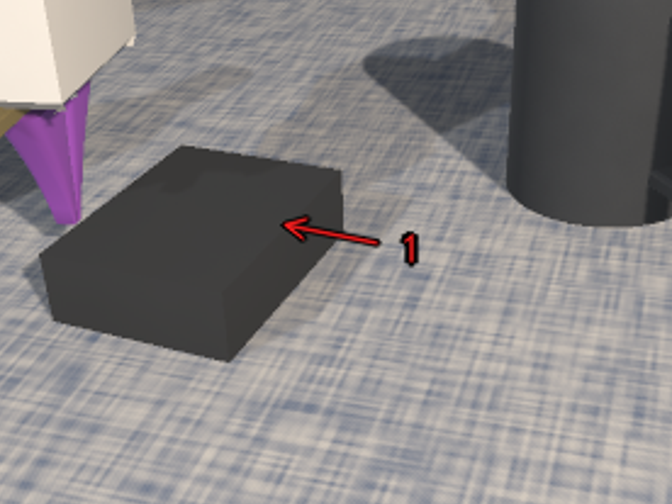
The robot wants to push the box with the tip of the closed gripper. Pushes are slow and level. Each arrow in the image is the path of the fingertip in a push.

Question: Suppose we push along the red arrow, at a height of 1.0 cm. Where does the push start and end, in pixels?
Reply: From (377, 243) to (285, 225)

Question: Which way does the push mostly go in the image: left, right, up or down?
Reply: left

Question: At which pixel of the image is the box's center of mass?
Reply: (202, 242)

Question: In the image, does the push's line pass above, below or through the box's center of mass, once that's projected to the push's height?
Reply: Above it

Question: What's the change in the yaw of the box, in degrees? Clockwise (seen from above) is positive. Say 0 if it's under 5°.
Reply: -18
